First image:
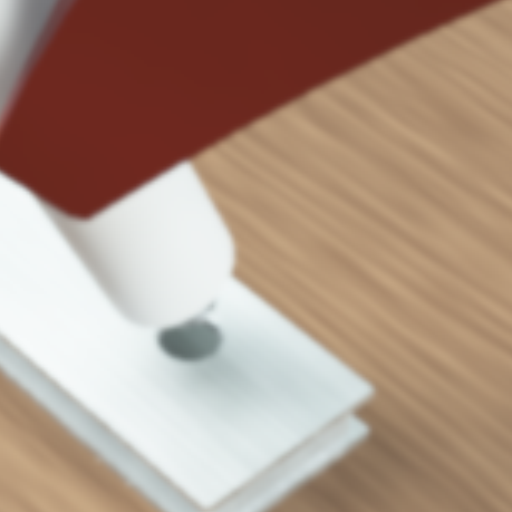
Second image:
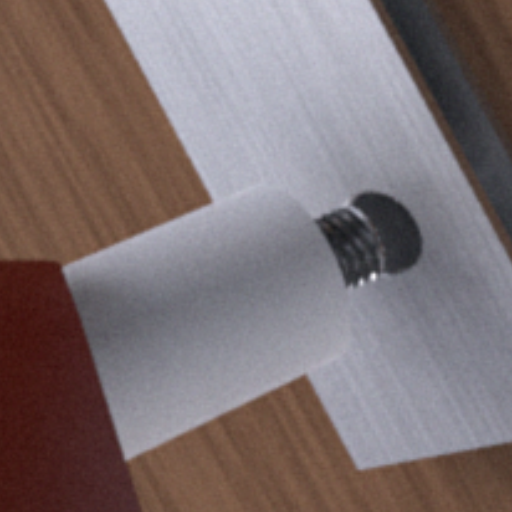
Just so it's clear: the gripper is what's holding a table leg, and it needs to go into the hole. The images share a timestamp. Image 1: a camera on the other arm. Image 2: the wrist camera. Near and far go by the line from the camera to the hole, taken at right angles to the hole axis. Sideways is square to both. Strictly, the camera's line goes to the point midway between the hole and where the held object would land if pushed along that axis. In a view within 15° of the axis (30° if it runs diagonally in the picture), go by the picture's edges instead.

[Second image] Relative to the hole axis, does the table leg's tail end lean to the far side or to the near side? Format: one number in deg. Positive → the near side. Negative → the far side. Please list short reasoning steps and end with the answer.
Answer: If it were straight, the table leg would be seen about 41° from end-on
It's seen about 61° from end-on
Its tail end leans 61 - 41 = 20° to the far side, so its leading end points to the near side
Answer: -20
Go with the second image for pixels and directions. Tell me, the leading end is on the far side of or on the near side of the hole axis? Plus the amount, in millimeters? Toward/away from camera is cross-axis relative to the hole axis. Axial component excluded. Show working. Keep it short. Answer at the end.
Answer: The second image: leading end at (361, 240), hole at (379, 234)
The first image: leading end at (191, 304), hole at (189, 336)
Let g be the gap along the axis, d the offset away from the second image's camera, and s the offset downward in the second image
s ≈ -0.7 mm
In the second image it looks 2.2 mm out along the axis: 0.64 g + 0.77 d = 2.2
In the first image it looks 5.4 mm out along the axis: 0.71 g - 0.56 d - 0.42 s = 5.4
Solving: g = 5.7 mm, d = -1.9 mm
Answer: near side, 1.9 mm
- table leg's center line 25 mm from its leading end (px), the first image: (131, 211)
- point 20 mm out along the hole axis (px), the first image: (185, 246)
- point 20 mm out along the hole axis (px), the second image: (292, 300)
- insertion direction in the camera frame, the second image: [0.66, -0.35, 0.67]
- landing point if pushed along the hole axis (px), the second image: (385, 223)
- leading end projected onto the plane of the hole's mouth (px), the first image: (191, 328)
